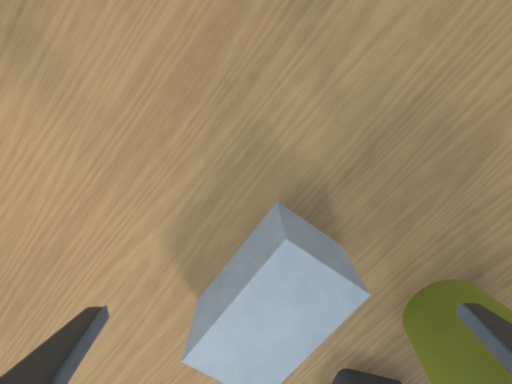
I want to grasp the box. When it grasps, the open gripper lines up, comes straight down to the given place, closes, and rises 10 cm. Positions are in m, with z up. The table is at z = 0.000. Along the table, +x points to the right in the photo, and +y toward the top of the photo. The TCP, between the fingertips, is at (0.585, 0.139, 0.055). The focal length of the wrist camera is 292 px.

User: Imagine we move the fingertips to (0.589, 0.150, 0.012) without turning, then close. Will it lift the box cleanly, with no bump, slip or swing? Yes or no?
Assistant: No
